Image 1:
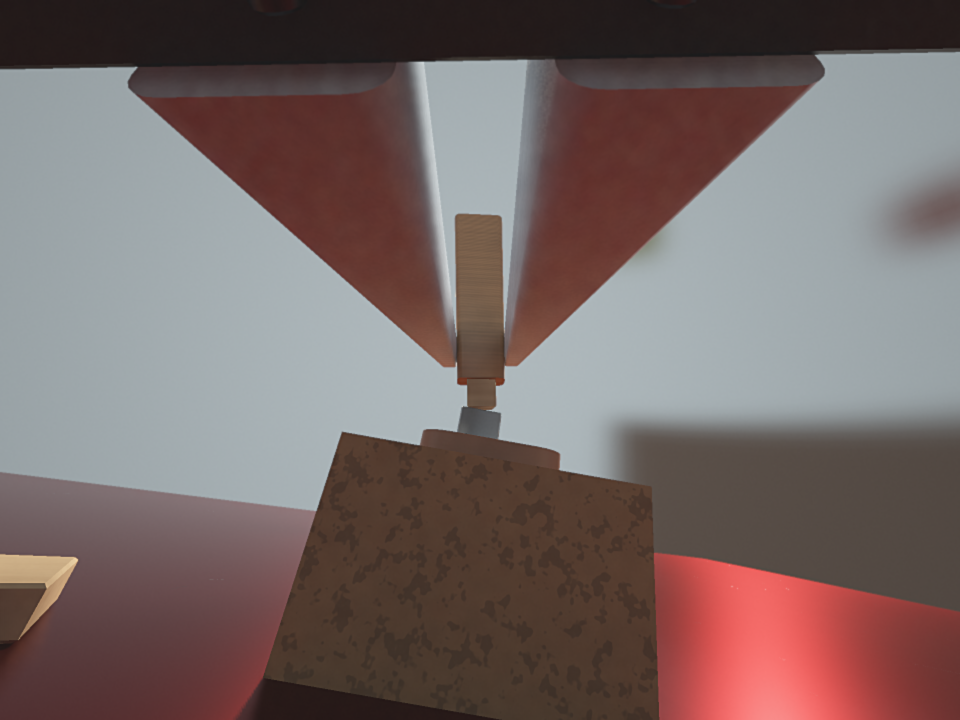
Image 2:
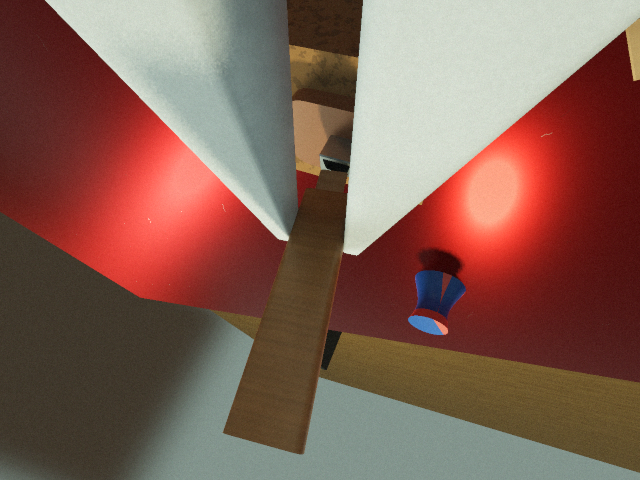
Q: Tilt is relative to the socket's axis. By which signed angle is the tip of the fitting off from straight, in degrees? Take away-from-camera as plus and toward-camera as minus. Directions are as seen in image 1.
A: -4°

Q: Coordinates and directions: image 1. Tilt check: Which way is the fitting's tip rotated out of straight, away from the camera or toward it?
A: The tip is rotated 4° toward the camera.

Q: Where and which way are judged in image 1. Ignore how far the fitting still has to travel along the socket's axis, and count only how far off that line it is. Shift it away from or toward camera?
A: Toward

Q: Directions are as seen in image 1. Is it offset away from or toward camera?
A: Away

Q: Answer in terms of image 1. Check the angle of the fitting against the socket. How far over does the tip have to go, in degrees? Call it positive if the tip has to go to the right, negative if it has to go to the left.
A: -10°

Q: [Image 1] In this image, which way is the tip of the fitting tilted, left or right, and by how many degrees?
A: Right, 10 degrees
